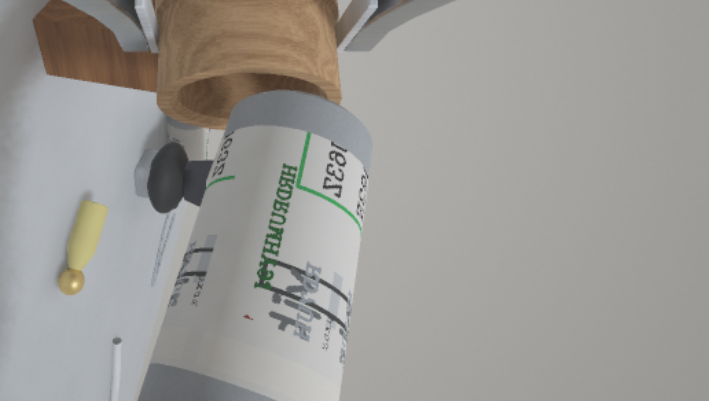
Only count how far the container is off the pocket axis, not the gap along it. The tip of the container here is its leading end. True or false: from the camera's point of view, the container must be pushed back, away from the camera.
True

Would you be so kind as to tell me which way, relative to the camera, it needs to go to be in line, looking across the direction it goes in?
Away from the camera

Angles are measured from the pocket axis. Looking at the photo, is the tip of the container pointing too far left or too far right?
It's pointing too far right.

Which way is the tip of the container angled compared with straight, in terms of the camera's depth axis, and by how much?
Away from the camera, 15°

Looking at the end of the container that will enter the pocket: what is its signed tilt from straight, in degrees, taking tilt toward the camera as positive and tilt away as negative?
-15°

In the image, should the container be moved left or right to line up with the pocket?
Left

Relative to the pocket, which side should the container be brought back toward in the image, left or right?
Left

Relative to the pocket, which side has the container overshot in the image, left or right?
Right
